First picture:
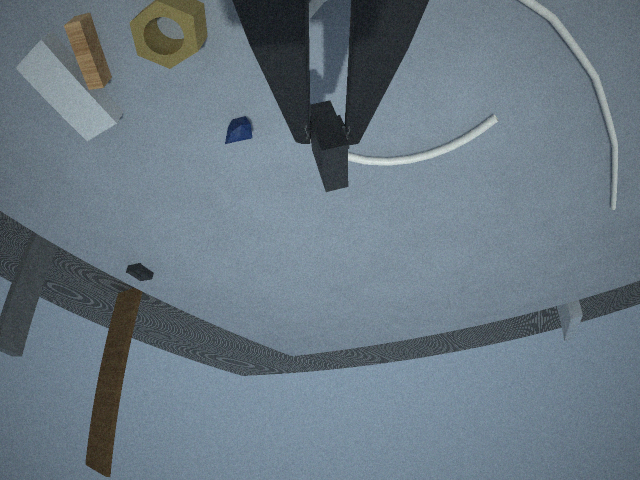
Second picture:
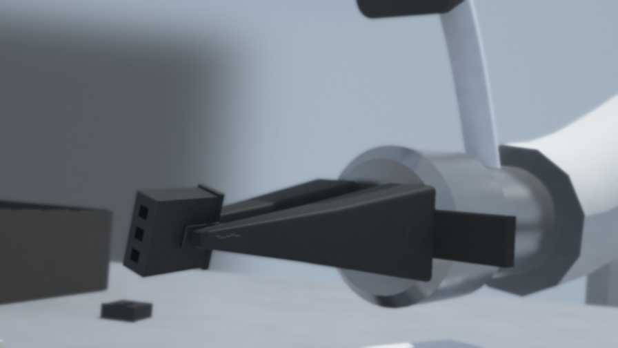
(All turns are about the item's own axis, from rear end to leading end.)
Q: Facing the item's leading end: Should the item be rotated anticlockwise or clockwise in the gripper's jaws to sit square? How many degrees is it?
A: 16° anticlockwise

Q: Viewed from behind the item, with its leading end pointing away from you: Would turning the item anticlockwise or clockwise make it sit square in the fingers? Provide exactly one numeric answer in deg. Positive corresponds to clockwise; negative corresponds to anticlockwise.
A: 16

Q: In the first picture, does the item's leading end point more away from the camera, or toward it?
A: away

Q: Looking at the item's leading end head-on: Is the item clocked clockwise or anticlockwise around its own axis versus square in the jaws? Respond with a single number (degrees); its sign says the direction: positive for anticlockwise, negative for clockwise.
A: -16

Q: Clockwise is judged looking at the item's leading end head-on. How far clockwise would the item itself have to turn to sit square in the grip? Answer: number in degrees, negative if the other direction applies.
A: -16
